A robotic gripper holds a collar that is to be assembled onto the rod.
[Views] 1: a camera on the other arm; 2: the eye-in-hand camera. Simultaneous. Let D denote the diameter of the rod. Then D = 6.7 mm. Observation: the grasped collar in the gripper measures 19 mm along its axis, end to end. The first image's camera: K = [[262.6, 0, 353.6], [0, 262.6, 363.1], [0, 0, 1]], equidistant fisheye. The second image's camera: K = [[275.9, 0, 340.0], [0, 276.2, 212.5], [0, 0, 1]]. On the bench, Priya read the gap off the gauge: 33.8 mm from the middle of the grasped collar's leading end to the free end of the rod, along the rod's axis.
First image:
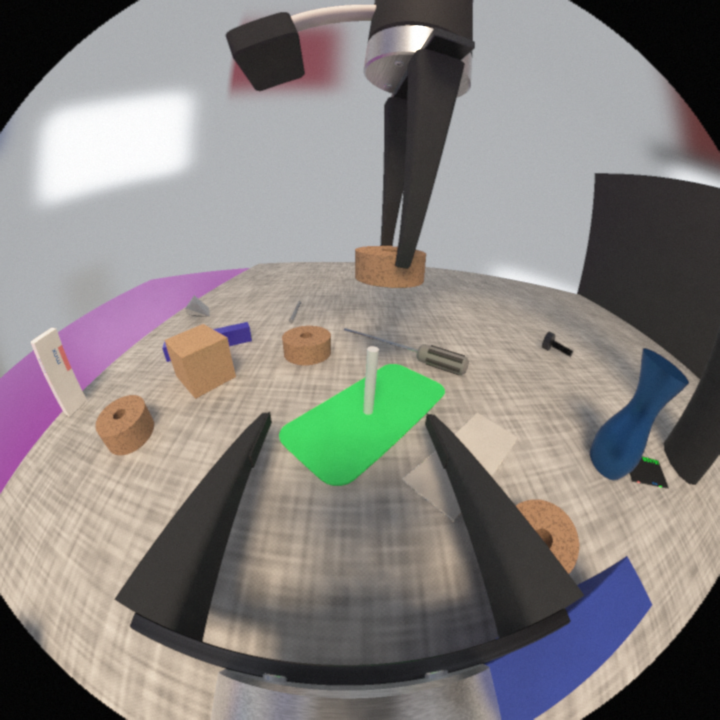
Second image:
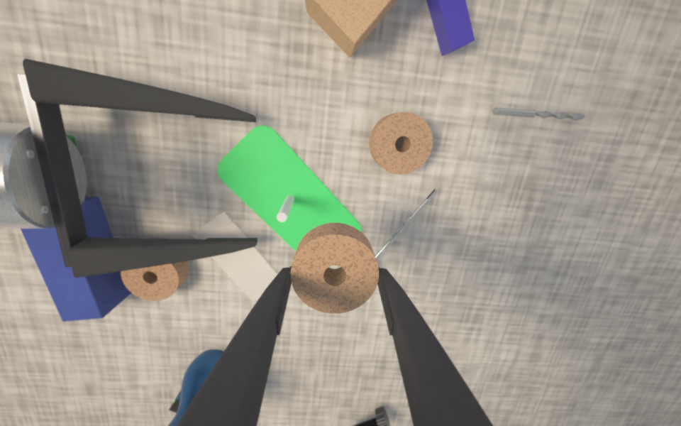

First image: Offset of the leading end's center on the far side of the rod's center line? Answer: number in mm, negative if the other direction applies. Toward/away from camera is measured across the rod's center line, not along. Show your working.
The first image: leading end at (389, 278), rod at (373, 349)
The second image: leading end at (334, 259), rod at (281, 217)
Let g be the gap along the axis, d the offset away from the first image's camera, and s the offset to the right in the first image
s ≈ 6.7 mm
In the first image it looks 46.8 mm out along the axis: 0.88 g + 0.47 d - 0.01 s = 46.8
In the second image it looks 36.9 mm across the axis (right is positive): 0.97 d + 0.24 s = 36.9
Solving: g = 33.8 mm, d = 36.4 mm
=> 36.4
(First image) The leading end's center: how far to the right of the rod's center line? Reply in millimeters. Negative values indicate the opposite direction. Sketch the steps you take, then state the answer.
Leading end at (389, 278), rod at (373, 349)
Gap along the axis ≈ 33.8 mm
Pushed straight on, it lands at (385, 325)
Its miss has a component of 10.5 px right
Scale that way ≈ 1.58 px/mm
Offset = 10.5 / 1.58 = 6.6 mm
=> 6.6
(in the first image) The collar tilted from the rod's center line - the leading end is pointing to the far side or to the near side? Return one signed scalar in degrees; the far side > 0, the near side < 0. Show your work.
If it were straight, the collar would be seen about 78° from end-on
It's seen about 76° from end-on
Its back end leans 78 - 76 = 2° to the near side, so its leading end points to the far side
=> 2
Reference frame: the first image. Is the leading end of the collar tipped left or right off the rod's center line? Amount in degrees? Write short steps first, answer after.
Leading end at (389, 278)
10 mm back along its center line: (390, 263)
If it were straight, that would be at (390, 263)
The difference has a component of 0.3 px left
At about 1.57 px/mm, that's 0.3 / 1.57 = 0.2 mm
Its back end leans asin(0.2 / 10) = 1° that way, so its leading end points right
=> 1° right
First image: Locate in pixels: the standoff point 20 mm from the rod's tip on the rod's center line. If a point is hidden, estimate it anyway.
(375, 316)
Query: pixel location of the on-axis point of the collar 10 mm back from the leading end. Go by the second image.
(334, 267)
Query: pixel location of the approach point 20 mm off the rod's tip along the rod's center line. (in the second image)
(276, 228)
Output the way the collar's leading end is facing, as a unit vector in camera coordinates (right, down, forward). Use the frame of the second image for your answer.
[-0.03, -0.28, 0.96]
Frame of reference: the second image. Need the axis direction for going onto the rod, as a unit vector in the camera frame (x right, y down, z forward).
[-0.05, -0.31, 0.95]
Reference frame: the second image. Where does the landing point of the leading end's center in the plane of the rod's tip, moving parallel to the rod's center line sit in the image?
(333, 236)
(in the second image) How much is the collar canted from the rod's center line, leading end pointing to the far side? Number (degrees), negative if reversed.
1
